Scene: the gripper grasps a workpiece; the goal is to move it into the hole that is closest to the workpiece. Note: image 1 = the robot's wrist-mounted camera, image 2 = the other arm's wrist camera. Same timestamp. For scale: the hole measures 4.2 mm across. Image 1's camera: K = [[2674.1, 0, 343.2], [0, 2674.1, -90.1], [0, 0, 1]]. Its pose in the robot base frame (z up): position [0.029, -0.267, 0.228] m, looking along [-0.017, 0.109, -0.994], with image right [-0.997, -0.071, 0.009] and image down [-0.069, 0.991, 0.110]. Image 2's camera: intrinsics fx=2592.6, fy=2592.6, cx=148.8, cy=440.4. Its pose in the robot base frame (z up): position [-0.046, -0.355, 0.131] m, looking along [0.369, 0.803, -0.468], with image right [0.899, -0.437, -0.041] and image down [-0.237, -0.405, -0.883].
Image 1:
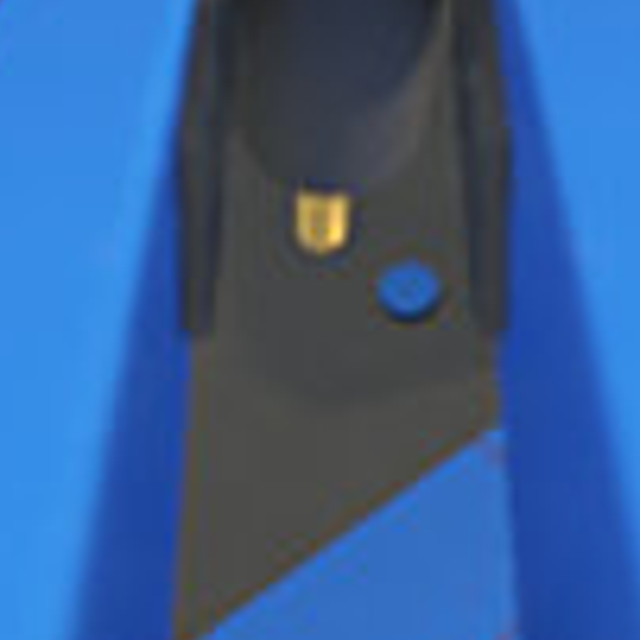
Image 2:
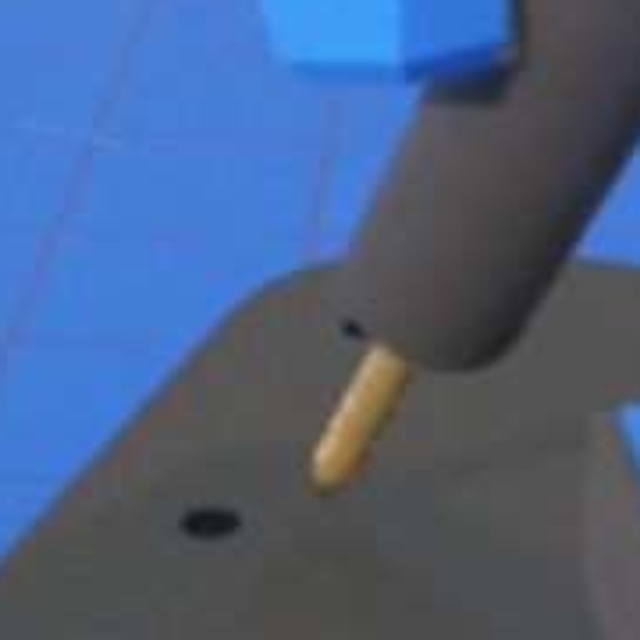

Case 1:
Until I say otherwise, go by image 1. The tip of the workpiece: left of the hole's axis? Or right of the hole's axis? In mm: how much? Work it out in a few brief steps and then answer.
Tip at (318, 250), hole at (409, 293)
Gap along the axis ≈ 1.3 mm
Pushed straight in, it lands at (318, 246)
Its miss has a component of 90.6 px left
Scale that way ≈ 14.29 px/mm
Offset = 90.6 / 14.29 = 6.3 mm
Answer: Left, 6.3 mm
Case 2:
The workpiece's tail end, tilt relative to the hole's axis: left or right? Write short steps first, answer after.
Tip at (318, 250)
30 mm back along its center line: (332, 76)
If it were straight, that would be at (318, 372)
The difference has a component of 13.6 px right
At about 16.99 px/mm, that's 13.6 / 16.99 = 0.8 mm
Its tail end leans asin(0.8 / 30) = 2° that way, so its tip points left
Answer: Right
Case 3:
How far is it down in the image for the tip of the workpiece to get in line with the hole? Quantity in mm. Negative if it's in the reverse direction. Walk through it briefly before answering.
Tip at (318, 250), hole at (409, 293)
Gap along the axis ≈ 1.3 mm
Pushed straight in, it lands at (318, 246)
Its miss has a component of 47.4 px up in the image
Scale that way ≈ 14.0 px/mm
Offset = 47.4 / 14.0 = 3.4 mm
Answer: 3.4
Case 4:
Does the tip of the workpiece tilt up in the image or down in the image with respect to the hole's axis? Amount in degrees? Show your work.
Tip at (318, 250)
30 mm back along its center line: (332, 76)
If it were straight, that would be at (318, 372)
The difference has a component of 276.4 px up in the image
At about 16.67 px/mm, that's 276.4 / 16.67 = 16.6 mm
Its tail end leans asin(16.6 / 30) = 34° that way, so its tip points down in the image
Answer: Down, 34 degrees
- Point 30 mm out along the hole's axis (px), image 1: (426, 422)
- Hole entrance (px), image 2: (210, 523)
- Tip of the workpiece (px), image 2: (317, 501)
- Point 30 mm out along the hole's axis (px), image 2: (195, 98)
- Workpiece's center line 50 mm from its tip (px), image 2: (587, 11)
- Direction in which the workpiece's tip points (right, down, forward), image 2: [-0.22, 0.51, 0.83]
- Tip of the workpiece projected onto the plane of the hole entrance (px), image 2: (318, 517)
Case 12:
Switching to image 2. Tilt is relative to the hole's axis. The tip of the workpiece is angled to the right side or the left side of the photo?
It is angled to the left side.
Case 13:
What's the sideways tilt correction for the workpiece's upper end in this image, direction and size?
Left, 15°
